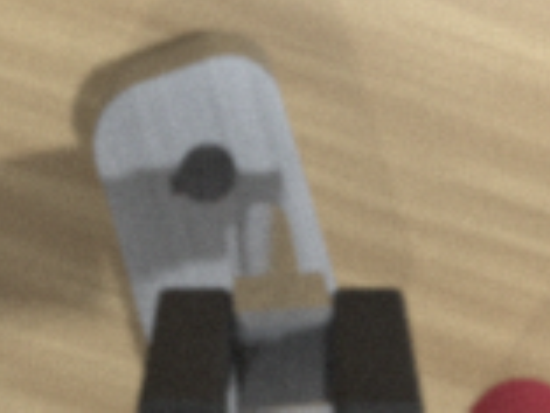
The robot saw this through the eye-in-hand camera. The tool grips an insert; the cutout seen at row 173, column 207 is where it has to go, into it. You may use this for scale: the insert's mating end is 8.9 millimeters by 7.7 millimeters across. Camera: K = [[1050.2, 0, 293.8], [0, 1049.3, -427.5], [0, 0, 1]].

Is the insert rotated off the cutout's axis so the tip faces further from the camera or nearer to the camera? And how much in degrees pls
3° nearer
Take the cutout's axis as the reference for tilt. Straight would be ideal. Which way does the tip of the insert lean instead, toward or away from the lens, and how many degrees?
Toward the lens, 3°
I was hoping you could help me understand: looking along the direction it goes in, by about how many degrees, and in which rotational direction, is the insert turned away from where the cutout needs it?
17° clockwise
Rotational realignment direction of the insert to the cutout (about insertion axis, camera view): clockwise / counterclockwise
counterclockwise
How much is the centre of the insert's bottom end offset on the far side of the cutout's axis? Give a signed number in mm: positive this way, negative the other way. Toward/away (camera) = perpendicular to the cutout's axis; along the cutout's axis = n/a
3.8
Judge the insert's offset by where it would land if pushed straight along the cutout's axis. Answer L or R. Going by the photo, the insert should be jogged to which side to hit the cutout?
L
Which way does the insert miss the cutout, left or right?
right
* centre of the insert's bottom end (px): (263, 232)
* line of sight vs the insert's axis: 30°
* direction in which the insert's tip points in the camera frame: [-0.12, 0.05, 0.99]
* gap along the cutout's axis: 10.9 mm
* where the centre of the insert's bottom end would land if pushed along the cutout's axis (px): (256, 192)
